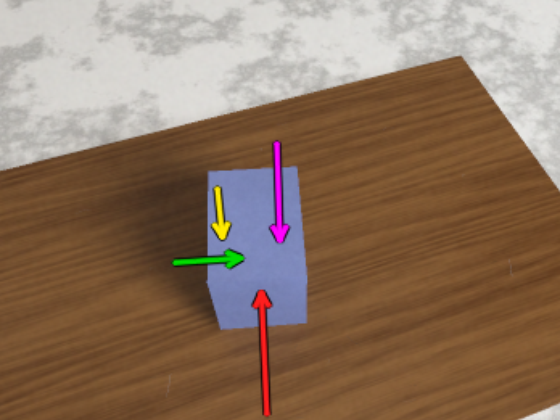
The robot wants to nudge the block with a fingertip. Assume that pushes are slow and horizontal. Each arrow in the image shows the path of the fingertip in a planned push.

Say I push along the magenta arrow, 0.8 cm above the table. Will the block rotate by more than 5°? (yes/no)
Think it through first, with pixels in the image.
The push goes from (276, 143) to (279, 239).
In the image, it goes mostly down.
The center of mass is at (258, 249). Projected to the push's height, it's at (260, 265).
The push's line passes right of the center of mass.
Pushing down, right of the center of mass, turns it clockwise.
Answer: yes
